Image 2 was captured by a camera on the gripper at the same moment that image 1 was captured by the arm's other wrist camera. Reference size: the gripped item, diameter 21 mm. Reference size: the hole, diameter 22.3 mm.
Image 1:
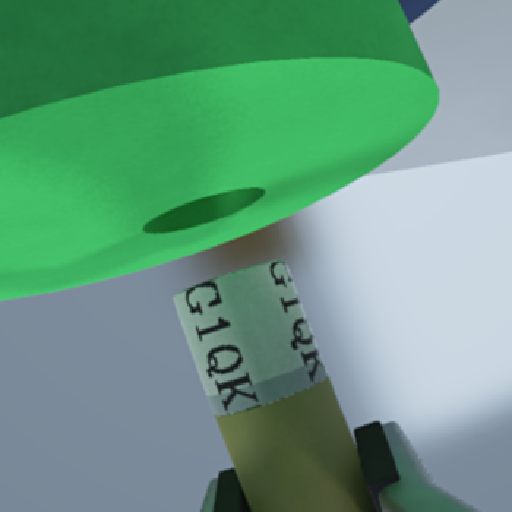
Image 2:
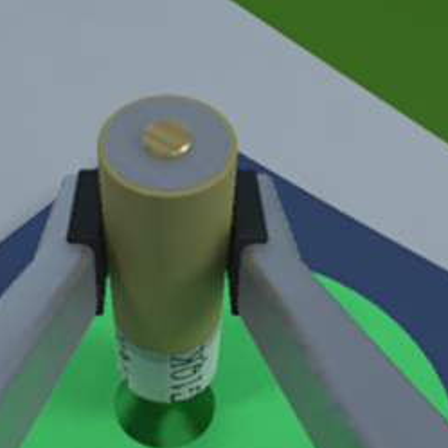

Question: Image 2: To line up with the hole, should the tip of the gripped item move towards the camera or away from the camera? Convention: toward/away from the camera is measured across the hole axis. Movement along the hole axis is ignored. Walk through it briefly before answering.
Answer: Image 2: leading end at (167, 359), hole at (164, 404)
Image 1: leading end at (228, 278), hole at (204, 211)
Let g be the gap along the axis, d the offset away from image 2's camera, and s the offset to the right in image 2
s ≈ 0.6 mm
In image 2 it looks 9.8 mm out along the axis: 0.41 g + 0.91 d = 9.8
In image 1 it looks 12.6 mm out along the axis: 0.98 g + 0.2 d + 0.03 s = 12.6
Solving: g = 11.7 mm, d = 5.5 mm
Answer: towards
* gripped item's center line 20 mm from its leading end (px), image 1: (267, 384)
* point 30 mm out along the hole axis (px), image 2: (164, 341)
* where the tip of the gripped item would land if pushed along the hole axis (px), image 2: (167, 383)
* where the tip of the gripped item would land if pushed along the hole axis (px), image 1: (207, 217)
